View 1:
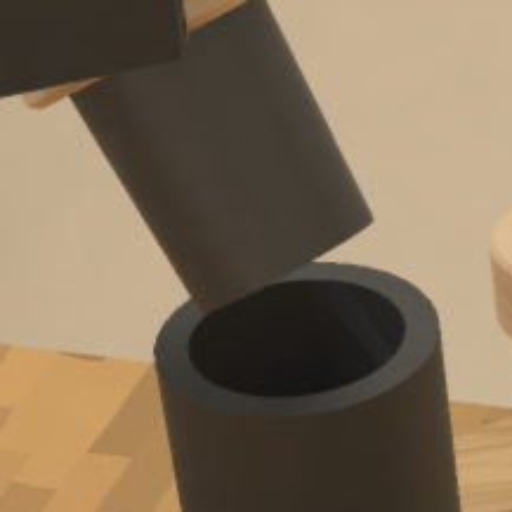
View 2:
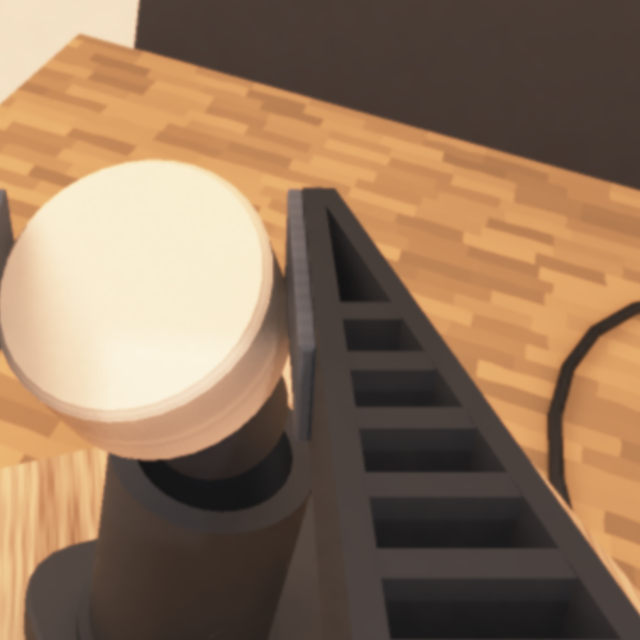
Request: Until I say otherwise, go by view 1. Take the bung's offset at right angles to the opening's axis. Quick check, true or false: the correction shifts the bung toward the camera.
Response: True
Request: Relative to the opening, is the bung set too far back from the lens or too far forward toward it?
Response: Too far back from the lens, 1 mm.
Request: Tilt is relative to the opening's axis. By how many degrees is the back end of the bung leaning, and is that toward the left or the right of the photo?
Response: 20.6°, toward the left.
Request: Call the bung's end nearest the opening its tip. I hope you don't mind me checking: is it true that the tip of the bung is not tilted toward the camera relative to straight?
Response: No
